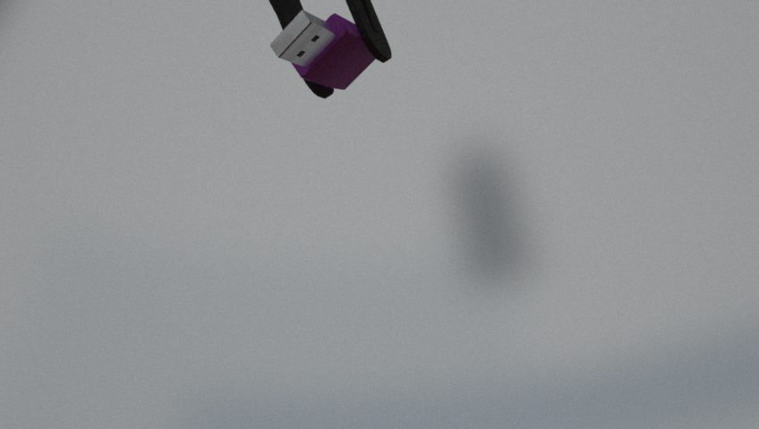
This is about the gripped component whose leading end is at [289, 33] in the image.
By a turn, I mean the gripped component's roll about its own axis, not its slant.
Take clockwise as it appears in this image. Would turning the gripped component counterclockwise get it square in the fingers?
no
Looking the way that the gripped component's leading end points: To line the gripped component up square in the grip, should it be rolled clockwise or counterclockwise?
counterclockwise
